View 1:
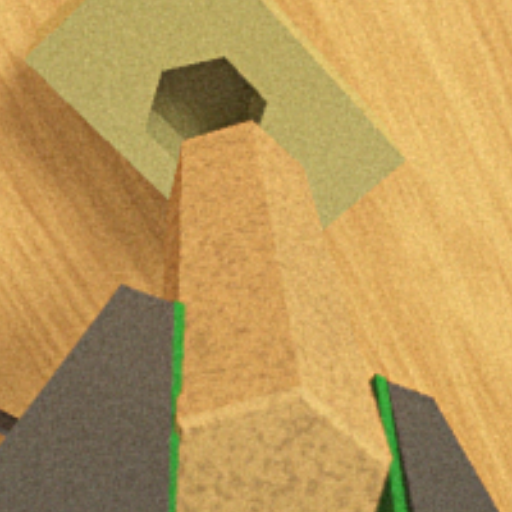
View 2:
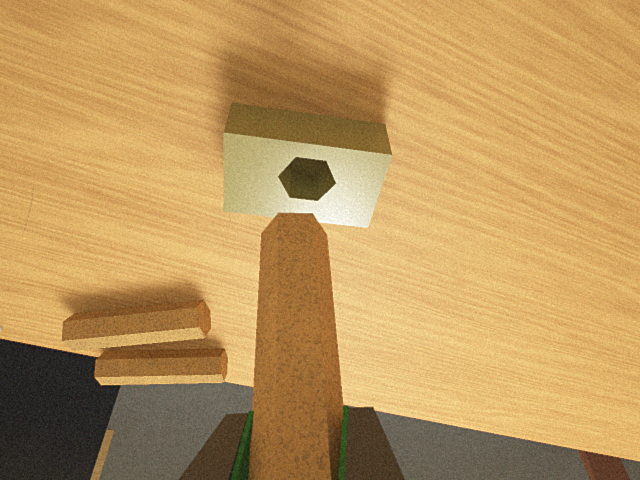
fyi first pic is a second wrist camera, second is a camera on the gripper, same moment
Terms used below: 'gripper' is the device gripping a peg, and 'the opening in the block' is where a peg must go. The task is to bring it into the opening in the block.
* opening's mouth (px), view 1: [205, 115]
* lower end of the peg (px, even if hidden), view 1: [234, 186]
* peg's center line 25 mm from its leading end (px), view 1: [241, 245]
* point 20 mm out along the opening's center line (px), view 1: [210, 153]
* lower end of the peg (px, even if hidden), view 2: [294, 232]
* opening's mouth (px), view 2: [307, 180]
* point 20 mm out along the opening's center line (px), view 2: [306, 214]
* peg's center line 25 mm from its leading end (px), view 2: [295, 290]
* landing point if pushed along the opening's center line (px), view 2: [296, 180]
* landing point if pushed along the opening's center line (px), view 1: [224, 128]
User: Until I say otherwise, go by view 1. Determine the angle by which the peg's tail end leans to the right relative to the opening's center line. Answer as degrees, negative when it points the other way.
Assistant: -1
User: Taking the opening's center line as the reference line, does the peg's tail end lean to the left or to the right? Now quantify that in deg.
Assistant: 1° left
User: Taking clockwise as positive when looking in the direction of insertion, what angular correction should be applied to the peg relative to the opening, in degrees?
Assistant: 4°
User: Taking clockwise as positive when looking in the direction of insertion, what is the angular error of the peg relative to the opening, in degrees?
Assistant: -4°
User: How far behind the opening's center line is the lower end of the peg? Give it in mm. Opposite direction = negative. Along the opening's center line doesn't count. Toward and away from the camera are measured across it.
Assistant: 3
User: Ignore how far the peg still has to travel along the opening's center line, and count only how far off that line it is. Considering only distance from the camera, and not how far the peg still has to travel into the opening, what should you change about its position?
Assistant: Move it closer to the camera
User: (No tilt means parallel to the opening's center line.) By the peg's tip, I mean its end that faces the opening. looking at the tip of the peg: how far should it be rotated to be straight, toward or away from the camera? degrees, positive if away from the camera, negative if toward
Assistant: -2°
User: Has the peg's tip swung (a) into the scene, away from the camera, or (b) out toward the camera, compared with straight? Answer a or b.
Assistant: a
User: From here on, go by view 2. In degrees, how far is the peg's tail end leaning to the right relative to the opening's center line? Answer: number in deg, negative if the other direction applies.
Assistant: 3
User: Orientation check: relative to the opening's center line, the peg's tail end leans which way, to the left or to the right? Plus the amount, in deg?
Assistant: 3° right
